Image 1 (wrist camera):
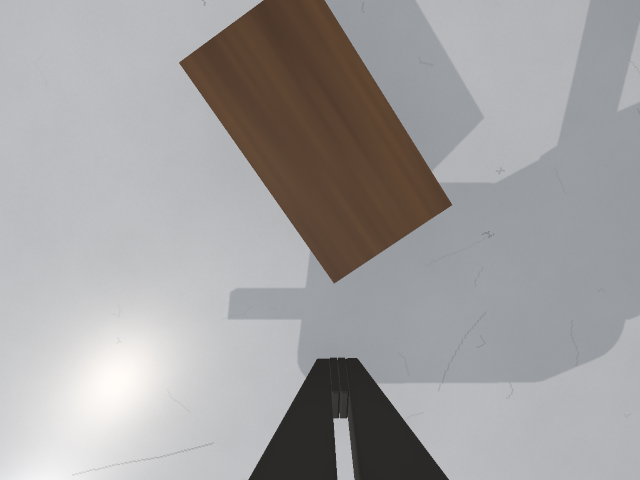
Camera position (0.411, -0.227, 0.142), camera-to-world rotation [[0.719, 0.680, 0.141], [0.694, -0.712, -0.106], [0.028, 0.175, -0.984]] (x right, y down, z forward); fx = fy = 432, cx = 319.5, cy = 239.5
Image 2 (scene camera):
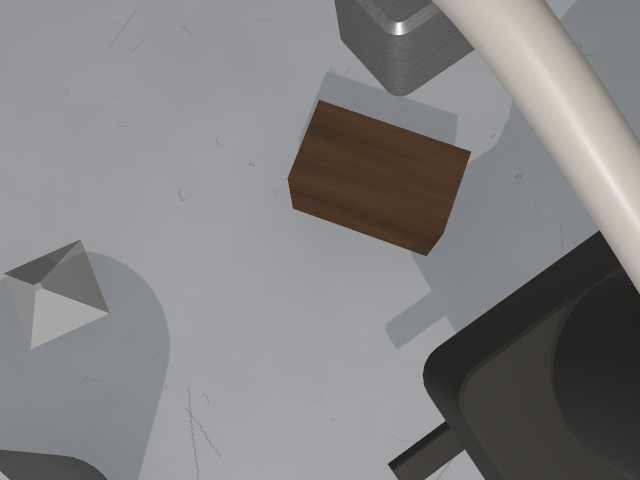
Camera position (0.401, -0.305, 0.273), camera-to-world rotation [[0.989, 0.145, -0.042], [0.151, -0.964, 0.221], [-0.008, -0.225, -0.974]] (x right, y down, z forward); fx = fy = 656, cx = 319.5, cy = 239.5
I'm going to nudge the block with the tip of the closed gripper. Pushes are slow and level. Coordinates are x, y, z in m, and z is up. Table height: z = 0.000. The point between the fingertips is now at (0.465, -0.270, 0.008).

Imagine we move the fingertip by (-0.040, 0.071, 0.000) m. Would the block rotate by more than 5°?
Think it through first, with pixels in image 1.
The push goes from (336, 369) to (407, 126).
In image 1, it goes mostly up.
The center of mass is at (318, 141).
The push's line passes right of the center of mass.
Pushing up, right of the center of mass, turns it counterclockwise.
Answer: Yes.
